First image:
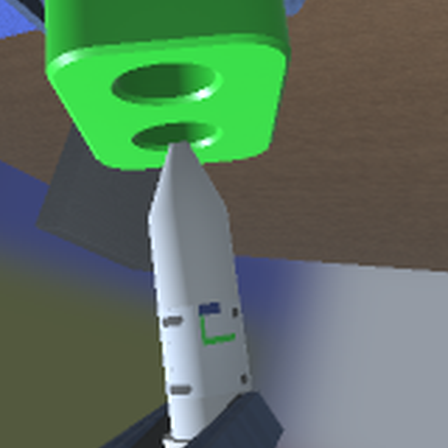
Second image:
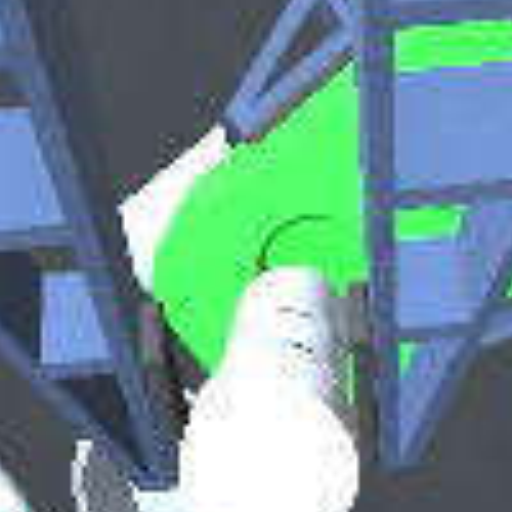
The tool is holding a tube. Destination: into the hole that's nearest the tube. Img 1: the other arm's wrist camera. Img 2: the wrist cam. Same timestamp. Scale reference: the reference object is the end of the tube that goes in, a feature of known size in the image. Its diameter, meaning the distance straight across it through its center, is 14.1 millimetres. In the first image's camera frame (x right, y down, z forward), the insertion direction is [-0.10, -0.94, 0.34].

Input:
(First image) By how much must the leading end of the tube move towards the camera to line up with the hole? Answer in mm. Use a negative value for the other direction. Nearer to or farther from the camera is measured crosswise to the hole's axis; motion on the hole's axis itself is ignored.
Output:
2.9
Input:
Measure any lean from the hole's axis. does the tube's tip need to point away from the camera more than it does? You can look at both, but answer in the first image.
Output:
yes
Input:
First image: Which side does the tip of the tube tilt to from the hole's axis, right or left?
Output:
Left
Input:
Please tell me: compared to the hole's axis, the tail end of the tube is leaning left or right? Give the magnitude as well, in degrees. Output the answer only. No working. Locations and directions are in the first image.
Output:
2° right
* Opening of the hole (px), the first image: (177, 137)
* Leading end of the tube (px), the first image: (179, 144)
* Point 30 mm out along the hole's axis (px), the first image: (191, 310)
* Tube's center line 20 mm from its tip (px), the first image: (192, 254)
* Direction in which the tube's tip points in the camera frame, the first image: [-0.13, -0.96, 0.24]
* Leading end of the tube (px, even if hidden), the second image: (299, 293)
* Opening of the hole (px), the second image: (316, 278)
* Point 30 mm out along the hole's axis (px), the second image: (321, 330)
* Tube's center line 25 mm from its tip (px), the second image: (288, 356)
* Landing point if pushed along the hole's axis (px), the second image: (299, 293)
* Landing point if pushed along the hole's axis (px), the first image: (179, 142)
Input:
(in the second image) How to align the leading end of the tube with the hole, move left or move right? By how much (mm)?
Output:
2.3 mm right
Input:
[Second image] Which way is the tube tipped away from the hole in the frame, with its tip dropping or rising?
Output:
rising
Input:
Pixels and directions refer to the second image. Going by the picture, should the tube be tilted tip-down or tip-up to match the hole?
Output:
tip-down
